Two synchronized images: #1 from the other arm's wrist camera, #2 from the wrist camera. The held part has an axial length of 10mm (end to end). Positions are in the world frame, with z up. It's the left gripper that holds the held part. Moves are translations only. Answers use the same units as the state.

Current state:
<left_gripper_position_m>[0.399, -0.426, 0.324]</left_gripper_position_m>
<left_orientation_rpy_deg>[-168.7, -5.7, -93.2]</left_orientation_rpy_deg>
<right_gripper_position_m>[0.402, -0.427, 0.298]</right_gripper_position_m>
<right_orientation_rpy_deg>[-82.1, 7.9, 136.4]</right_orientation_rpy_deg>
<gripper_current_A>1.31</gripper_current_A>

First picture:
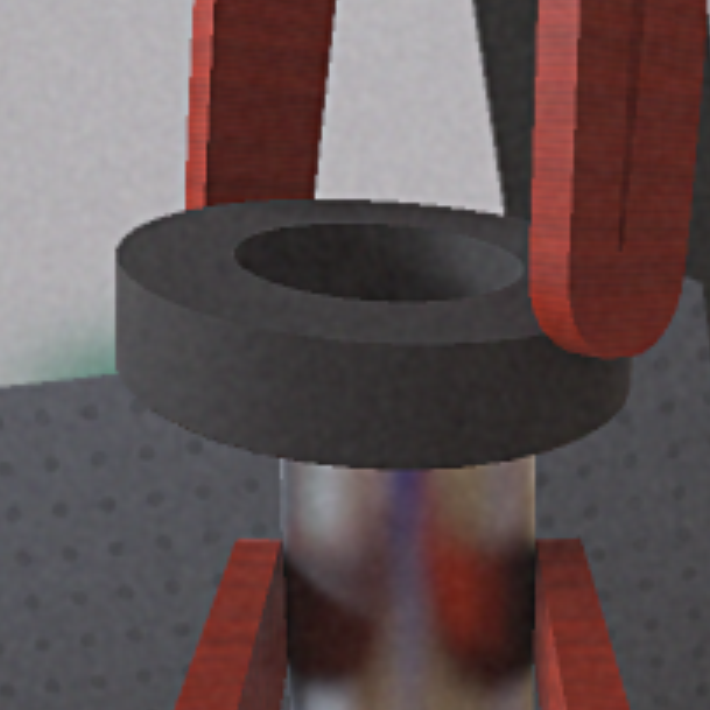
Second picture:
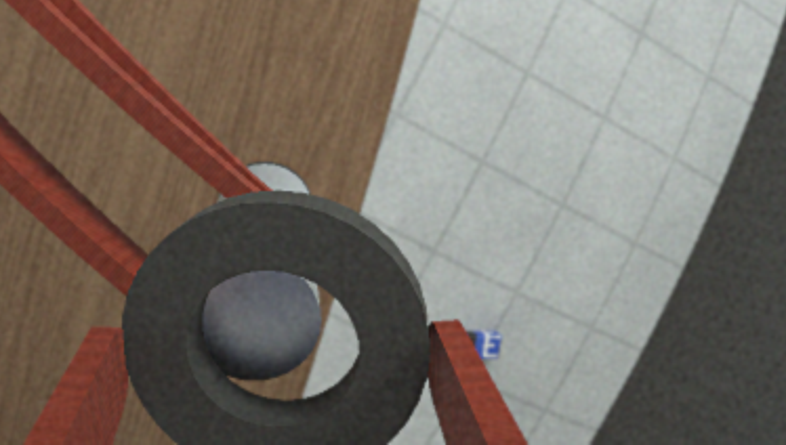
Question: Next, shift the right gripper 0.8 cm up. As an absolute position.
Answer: [0.402, -0.427, 0.306]
